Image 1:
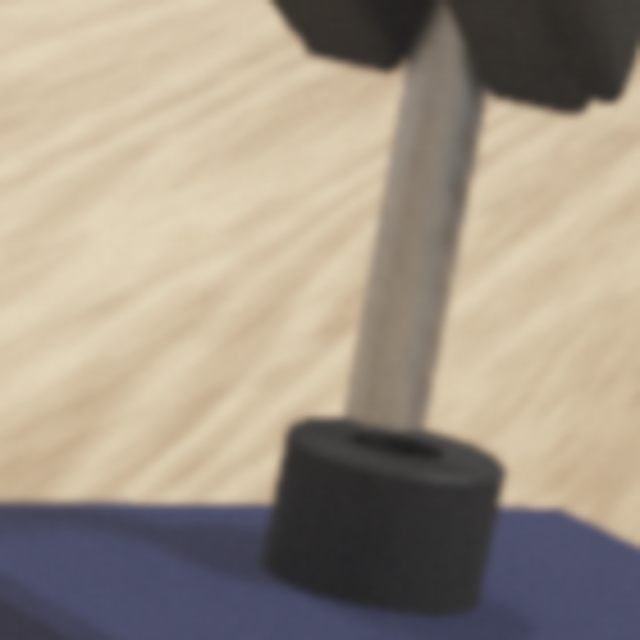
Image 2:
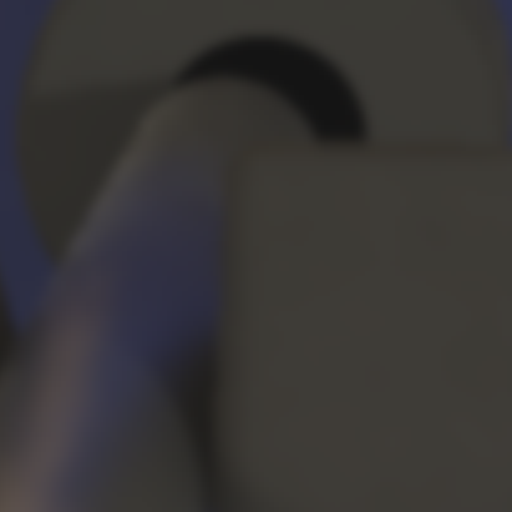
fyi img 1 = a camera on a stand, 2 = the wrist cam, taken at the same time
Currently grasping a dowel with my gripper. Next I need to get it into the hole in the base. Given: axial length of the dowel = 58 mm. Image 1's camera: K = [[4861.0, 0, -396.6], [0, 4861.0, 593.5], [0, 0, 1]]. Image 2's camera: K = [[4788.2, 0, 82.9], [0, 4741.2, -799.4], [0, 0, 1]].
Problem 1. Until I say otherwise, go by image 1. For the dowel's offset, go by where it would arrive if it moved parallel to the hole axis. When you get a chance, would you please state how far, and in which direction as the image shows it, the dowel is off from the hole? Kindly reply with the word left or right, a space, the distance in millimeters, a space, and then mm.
left 1 mm
